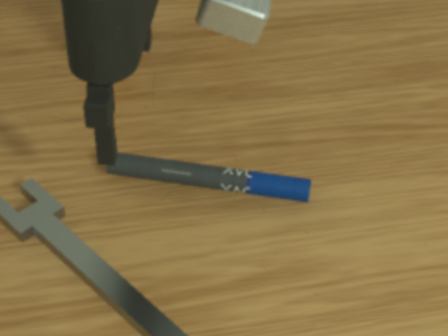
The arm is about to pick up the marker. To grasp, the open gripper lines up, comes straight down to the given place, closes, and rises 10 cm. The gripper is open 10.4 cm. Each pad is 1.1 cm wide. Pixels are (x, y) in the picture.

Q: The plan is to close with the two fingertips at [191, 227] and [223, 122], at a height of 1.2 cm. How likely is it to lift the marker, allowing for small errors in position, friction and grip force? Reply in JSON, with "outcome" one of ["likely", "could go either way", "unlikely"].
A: {"outcome": "could go either way"}
